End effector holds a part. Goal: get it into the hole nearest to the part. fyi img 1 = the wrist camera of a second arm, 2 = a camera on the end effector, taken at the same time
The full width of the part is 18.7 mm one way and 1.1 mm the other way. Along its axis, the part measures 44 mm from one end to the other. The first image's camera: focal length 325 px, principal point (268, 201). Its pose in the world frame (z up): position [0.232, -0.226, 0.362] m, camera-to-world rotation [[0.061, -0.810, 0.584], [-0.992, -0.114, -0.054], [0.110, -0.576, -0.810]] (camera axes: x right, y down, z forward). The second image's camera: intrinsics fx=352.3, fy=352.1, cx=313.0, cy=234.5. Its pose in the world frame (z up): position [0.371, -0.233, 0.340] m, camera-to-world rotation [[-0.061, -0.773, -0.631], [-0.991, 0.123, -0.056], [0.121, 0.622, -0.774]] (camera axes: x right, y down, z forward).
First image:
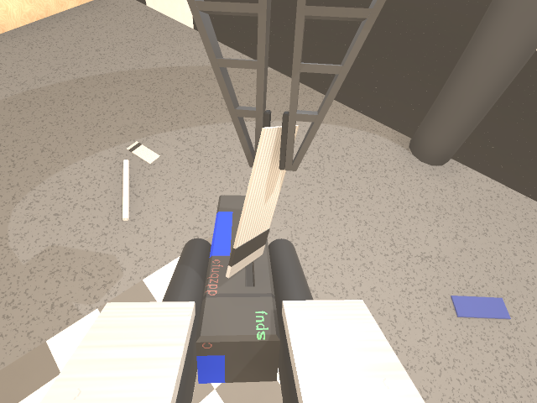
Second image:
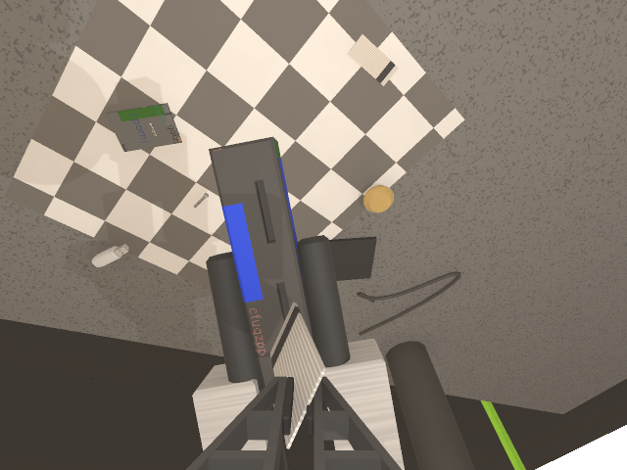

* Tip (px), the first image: (245, 264)
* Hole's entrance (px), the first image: (249, 265)
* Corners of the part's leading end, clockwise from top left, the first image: (225, 276), (259, 252), (262, 254), (228, 278)
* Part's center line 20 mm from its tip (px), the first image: (260, 207)
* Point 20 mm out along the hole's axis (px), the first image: (251, 210)
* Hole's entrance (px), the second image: (285, 311)
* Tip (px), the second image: (283, 328)
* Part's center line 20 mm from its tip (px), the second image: (291, 356)
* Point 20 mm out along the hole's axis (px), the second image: (280, 339)
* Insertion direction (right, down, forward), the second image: [0.00, -0.17, 0.99]
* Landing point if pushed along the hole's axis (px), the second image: (284, 323)
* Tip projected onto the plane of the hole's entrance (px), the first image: (245, 273)

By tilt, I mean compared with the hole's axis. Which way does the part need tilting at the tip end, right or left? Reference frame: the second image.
Right

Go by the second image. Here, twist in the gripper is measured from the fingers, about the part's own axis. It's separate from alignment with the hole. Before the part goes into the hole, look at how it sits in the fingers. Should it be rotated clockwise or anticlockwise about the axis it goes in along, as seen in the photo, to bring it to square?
It should be rotated anticlockwise.

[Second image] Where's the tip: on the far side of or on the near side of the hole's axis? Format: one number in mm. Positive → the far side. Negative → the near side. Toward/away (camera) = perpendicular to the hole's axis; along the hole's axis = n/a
4.4

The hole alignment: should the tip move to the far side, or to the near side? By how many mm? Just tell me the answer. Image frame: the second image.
4.4 mm to the near side

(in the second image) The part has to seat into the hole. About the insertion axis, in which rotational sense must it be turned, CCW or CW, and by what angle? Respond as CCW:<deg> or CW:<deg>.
CCW:36

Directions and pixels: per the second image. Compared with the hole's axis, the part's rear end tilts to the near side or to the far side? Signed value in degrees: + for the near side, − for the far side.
5
